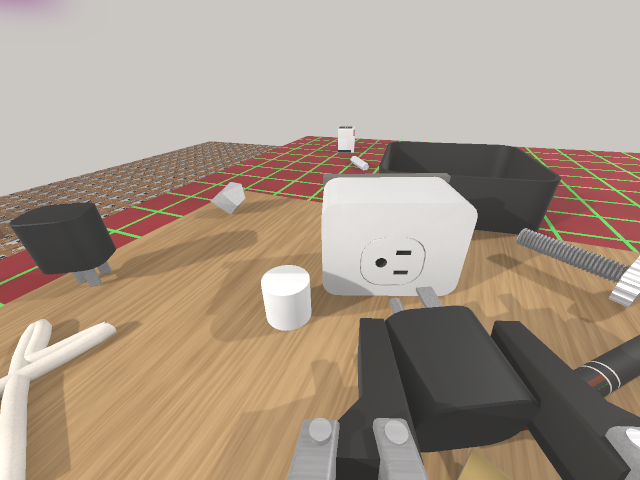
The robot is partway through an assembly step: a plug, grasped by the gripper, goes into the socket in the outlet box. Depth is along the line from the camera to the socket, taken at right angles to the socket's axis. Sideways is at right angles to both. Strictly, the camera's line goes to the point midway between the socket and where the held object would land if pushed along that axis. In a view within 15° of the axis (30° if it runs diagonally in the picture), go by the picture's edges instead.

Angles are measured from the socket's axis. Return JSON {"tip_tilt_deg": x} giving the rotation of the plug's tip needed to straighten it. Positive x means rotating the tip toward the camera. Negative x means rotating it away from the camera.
{"tip_tilt_deg": -6}
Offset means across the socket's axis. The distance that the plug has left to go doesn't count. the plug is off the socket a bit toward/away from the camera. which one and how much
toward, 4 mm
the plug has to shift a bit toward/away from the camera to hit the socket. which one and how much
away, 4 mm
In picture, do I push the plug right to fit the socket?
No
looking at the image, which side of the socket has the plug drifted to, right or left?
right
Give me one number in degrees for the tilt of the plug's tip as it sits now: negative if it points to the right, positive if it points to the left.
+6°
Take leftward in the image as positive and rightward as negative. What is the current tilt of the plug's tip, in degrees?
6°
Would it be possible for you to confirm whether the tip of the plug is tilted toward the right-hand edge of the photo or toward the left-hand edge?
It is tilted toward the left-hand edge.
